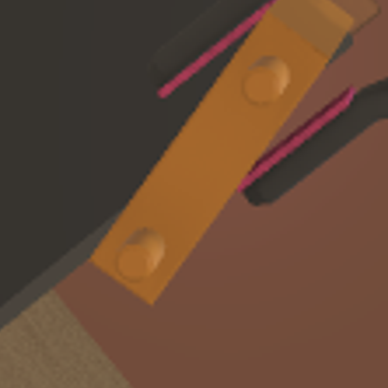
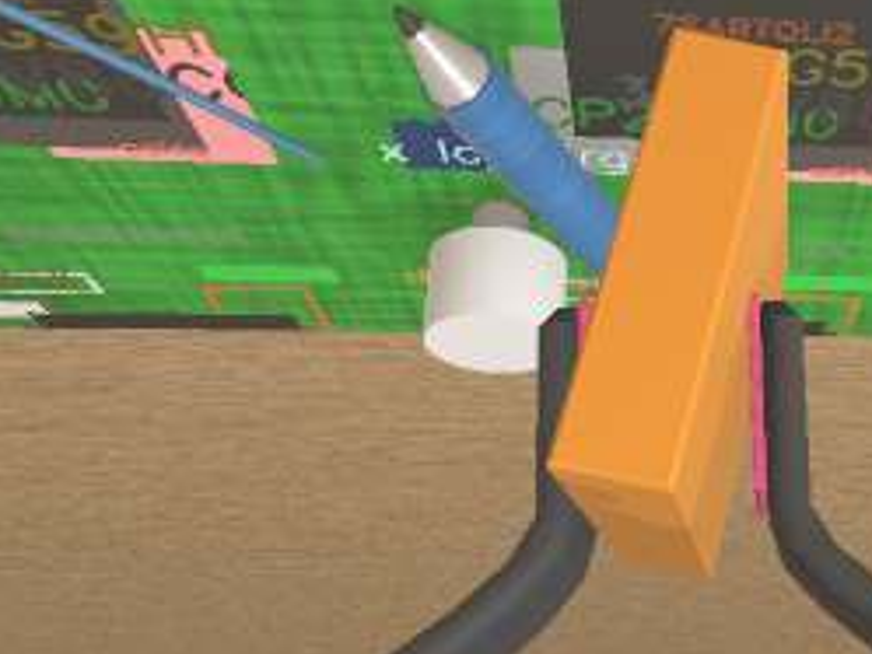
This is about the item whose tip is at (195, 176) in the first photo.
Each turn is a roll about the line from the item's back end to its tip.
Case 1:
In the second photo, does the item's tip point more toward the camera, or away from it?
away
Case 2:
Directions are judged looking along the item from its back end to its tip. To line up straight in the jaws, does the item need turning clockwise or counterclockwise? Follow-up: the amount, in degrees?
15 deg counterclockwise
